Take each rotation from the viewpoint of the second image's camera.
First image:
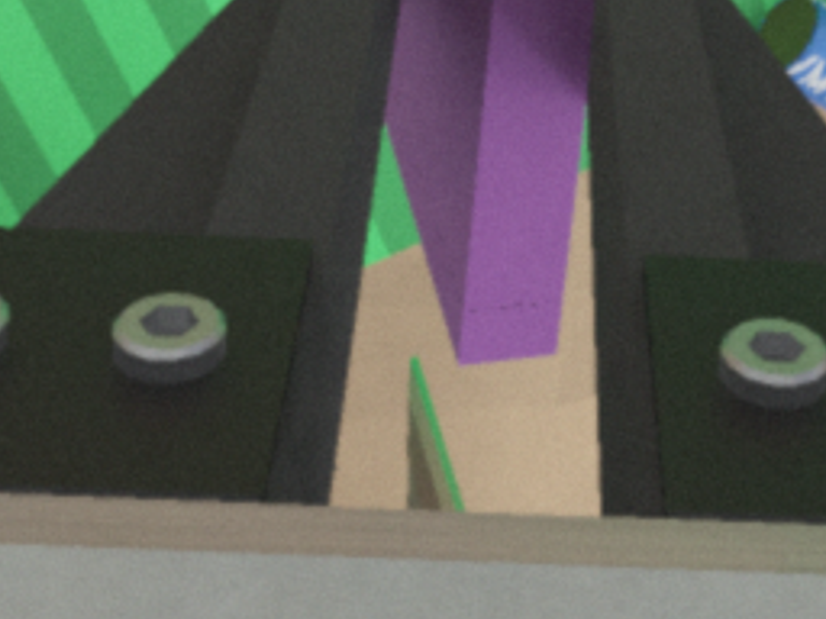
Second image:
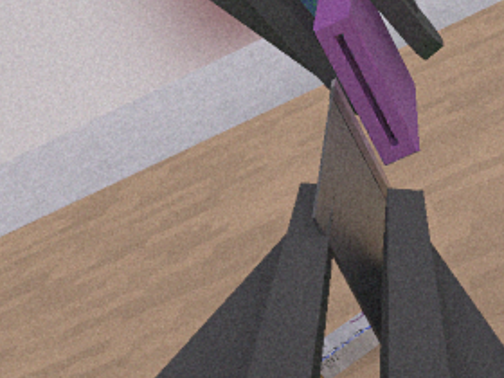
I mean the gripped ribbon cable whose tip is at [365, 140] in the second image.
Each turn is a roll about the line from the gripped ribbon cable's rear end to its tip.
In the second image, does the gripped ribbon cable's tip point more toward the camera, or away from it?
Away

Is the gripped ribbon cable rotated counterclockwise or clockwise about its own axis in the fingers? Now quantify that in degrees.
Counterclockwise, 29.4 degrees
